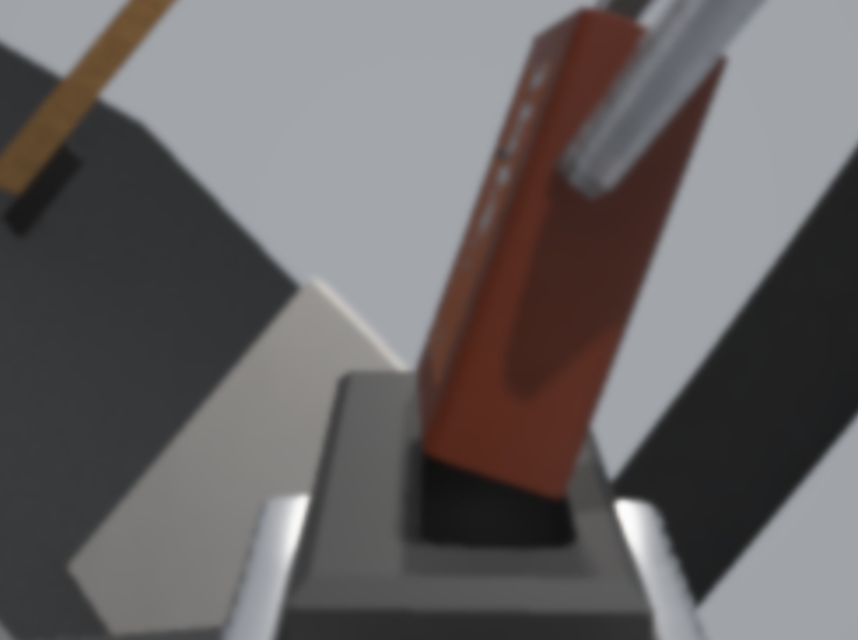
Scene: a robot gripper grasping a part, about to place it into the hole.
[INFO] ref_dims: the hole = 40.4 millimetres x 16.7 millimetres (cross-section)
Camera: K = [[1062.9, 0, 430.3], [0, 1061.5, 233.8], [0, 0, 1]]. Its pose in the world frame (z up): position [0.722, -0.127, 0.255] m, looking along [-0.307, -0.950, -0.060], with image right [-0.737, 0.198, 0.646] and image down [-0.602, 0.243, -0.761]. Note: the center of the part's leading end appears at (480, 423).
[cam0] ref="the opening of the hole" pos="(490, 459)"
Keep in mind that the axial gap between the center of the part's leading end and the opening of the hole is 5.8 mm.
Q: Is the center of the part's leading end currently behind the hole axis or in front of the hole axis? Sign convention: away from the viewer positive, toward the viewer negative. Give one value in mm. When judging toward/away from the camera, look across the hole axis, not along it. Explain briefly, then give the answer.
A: Leading end at (480, 423), hole at (490, 459)
Gap along the axis ≈ 5.8 mm
Pushed straight in, it lands at (478, 468)
Its miss has a component of 9.6 px toward the viewer
Scale that way ≈ 3.79 px/mm
Offset = 9.6 / 3.79 = 2.5 mm
=> -2.5
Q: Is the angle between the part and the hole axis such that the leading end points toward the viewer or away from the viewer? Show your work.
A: If it were straight, the part would be seen about 66° from end-on
It's seen about 76° from end-on
Its tail end leans 76 - 66 = 10° away from the viewer, so its leading end points toward the viewer
=> Toward
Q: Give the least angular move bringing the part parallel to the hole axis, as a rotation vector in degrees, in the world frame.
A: [-3, 20, 3]
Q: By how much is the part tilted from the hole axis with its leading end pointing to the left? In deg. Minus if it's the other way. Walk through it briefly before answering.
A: Leading end at (480, 423)
30 mm back along its center line: (568, 181)
If it were straight, that would be at (487, 171)
The difference has a component of 82.9 px to the right
At about 8.93 px/mm, that's 82.9 / 8.93 = 9.3 mm
Its tail end leans asin(9.3 / 30) = 18° that way, so its leading end points to the left
=> 18
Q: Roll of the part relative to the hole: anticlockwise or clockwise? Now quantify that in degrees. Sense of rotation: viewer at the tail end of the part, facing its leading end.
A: 1° anticlockwise
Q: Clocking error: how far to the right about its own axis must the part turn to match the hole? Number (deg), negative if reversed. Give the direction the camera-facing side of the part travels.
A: -1
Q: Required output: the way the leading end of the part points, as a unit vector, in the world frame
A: [-0.35, 0.08, -0.93]
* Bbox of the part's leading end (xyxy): [415, 364, 568, 503]
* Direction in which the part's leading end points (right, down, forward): [-0.33, 0.94, 0.09]
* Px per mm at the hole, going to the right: 8.3
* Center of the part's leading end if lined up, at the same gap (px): (491, 414)
